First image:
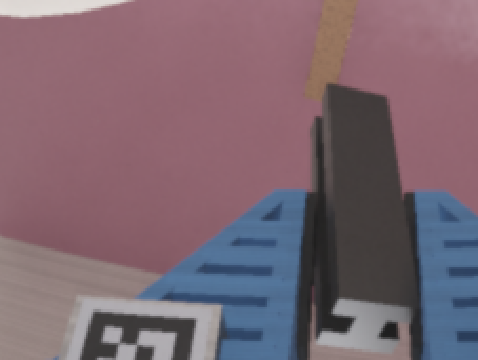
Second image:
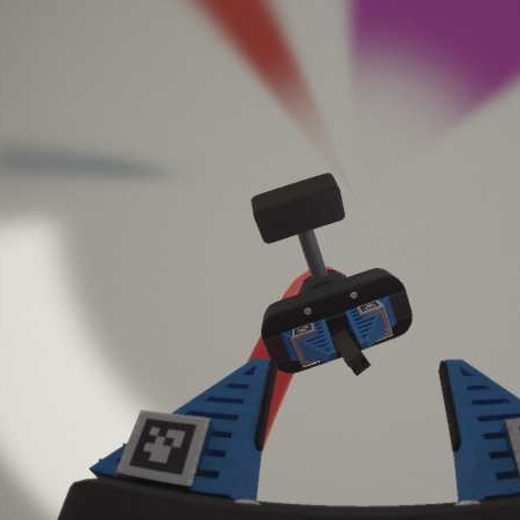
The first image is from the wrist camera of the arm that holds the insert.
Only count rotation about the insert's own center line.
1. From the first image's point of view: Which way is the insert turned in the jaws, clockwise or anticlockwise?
Clockwise

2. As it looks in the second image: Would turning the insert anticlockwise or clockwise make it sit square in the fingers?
Clockwise

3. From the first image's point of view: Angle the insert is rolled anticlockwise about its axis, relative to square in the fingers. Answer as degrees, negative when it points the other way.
-18

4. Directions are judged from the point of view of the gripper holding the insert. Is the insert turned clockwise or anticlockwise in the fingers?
Clockwise
